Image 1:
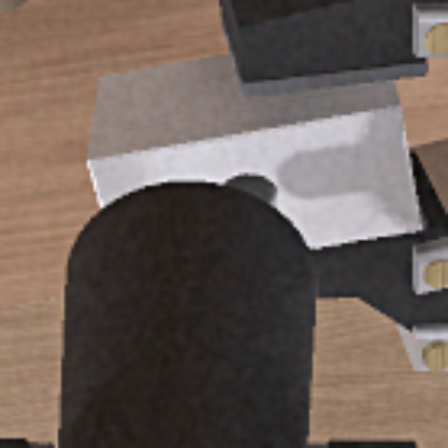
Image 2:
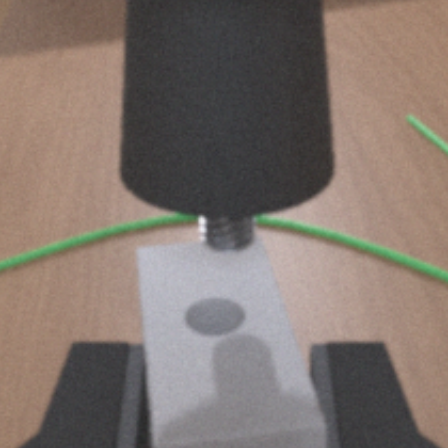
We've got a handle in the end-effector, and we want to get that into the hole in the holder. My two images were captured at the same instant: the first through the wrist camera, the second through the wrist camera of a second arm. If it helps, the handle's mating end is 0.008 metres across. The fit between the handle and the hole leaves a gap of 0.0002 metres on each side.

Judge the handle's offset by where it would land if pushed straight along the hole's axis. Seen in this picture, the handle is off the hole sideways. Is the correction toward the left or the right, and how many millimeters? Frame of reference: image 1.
Toward the right, 7.1 mm

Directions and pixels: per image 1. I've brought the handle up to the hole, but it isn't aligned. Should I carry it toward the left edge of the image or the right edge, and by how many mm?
The right edge, 7.1 mm

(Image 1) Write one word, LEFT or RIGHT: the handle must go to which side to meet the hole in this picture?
RIGHT

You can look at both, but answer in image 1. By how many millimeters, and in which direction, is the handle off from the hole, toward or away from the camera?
1.7 mm toward the camera
